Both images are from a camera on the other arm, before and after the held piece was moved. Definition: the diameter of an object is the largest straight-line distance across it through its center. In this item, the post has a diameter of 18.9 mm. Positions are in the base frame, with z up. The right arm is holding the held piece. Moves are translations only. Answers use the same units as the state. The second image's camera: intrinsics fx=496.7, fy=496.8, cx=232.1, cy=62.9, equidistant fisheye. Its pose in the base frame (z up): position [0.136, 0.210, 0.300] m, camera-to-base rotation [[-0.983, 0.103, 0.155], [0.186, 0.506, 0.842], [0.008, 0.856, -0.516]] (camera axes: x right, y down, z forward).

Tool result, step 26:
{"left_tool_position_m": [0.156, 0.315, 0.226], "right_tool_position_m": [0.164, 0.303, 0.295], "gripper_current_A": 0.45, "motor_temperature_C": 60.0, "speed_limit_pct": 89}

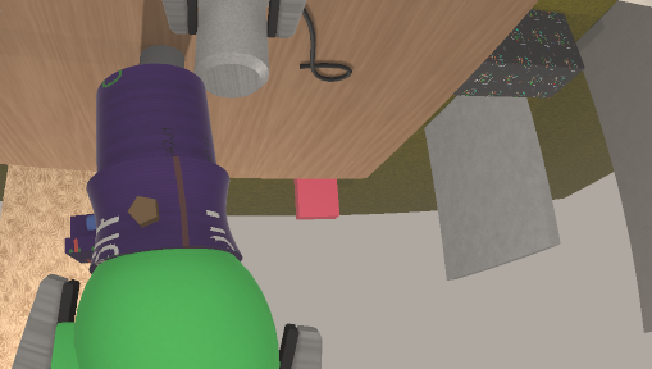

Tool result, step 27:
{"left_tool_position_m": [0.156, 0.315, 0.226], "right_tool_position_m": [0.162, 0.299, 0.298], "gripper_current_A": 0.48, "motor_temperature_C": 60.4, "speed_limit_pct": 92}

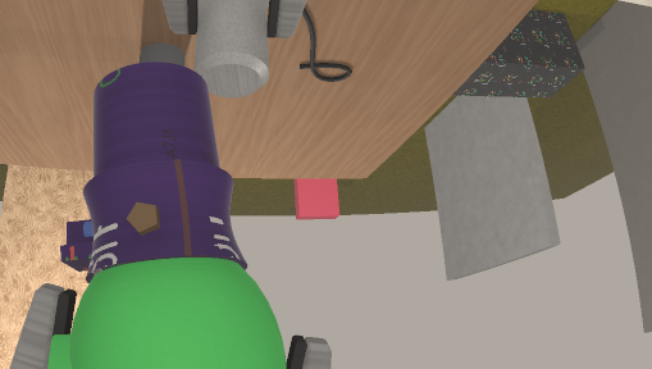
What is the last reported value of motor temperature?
60.4 C
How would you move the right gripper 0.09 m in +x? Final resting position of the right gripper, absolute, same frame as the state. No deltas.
[0.252, 0.299, 0.298]
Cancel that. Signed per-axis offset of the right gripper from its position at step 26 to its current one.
[-0.002, -0.004, 0.003]
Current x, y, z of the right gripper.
[0.162, 0.299, 0.298]
